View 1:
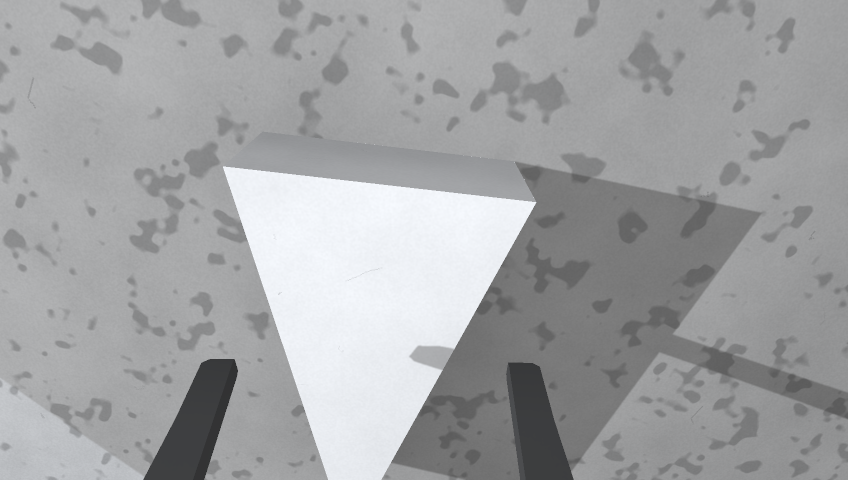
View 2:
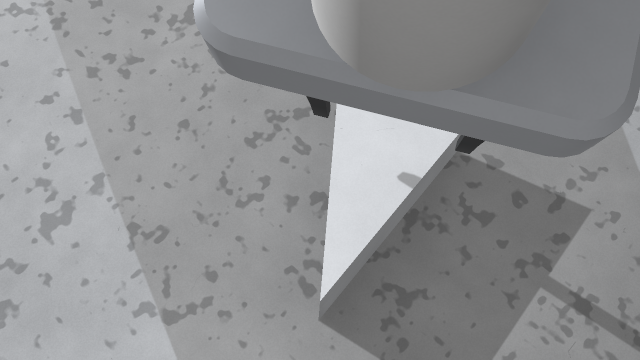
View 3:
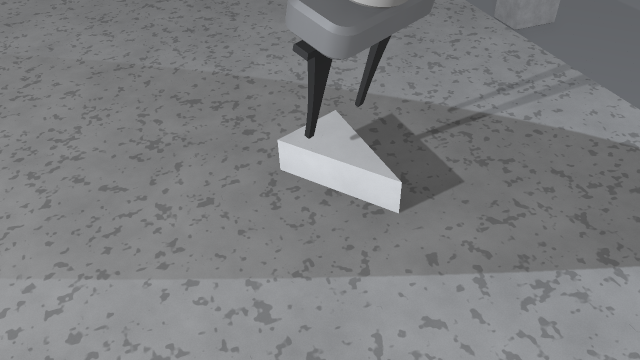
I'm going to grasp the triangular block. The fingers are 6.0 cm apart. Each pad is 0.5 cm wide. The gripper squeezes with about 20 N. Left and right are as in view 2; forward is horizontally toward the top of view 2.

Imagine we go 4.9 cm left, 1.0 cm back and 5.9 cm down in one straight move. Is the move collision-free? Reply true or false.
false
